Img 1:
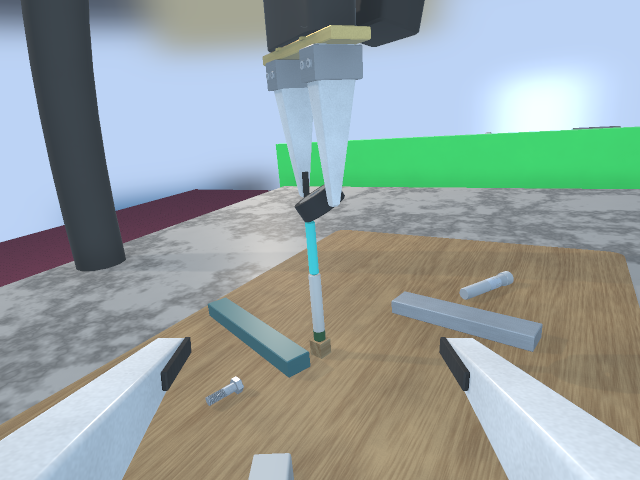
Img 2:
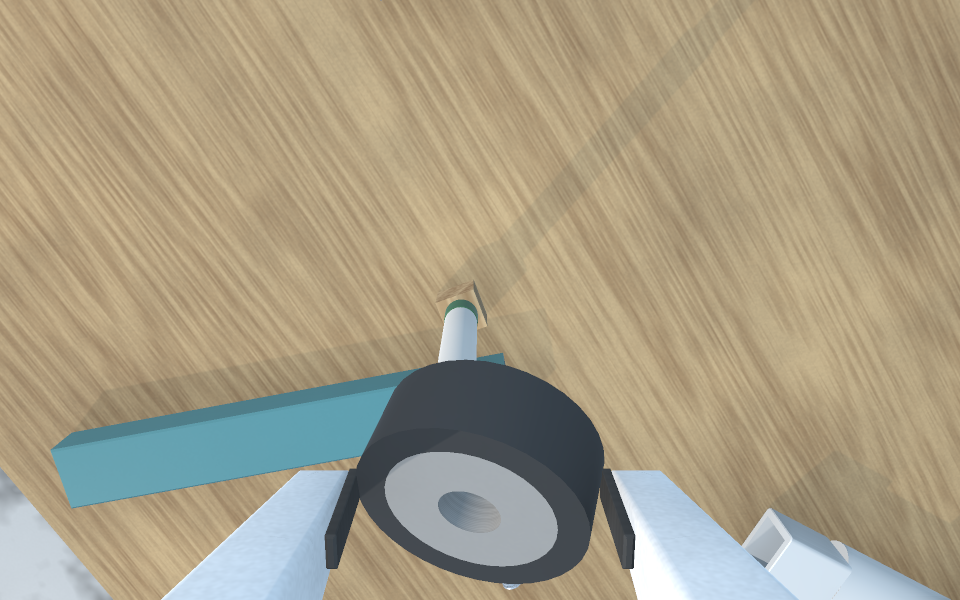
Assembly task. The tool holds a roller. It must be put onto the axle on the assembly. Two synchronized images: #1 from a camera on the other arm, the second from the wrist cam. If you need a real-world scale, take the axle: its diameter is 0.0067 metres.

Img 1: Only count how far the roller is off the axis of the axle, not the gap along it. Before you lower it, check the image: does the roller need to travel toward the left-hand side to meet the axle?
Yes
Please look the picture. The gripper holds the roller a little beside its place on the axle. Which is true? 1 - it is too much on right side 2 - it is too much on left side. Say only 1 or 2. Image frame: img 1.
1
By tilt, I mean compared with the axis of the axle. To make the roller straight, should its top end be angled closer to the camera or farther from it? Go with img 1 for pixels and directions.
It should be angled closer to the camera.
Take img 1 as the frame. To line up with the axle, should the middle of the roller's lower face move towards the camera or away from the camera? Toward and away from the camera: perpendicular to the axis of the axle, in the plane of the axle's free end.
Away
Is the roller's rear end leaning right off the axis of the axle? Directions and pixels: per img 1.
No
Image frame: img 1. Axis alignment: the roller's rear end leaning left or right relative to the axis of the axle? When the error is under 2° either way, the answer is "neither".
Left
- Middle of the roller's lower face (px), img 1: [325, 209]
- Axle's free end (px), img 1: [309, 220]
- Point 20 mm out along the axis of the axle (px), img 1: [307, 191]
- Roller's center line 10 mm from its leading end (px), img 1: [316, 196]
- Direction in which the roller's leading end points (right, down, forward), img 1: [0.55, 0.81, 0.21]
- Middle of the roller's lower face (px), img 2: [494, 438]
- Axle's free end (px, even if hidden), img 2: [447, 469]
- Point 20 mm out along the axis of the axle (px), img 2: [441, 541]
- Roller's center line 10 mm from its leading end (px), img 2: [475, 495]
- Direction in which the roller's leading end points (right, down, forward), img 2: [0.27, -0.61, 0.74]
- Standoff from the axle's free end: 0.75 cm
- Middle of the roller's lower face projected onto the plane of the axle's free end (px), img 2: [493, 417]
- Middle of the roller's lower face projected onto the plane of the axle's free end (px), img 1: [326, 220]
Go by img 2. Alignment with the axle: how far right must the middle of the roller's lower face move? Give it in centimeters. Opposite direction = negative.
-0.67
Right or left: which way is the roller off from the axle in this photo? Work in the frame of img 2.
It's off to the right.
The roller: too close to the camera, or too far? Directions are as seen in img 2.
Too close
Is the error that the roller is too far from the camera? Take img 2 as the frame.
No
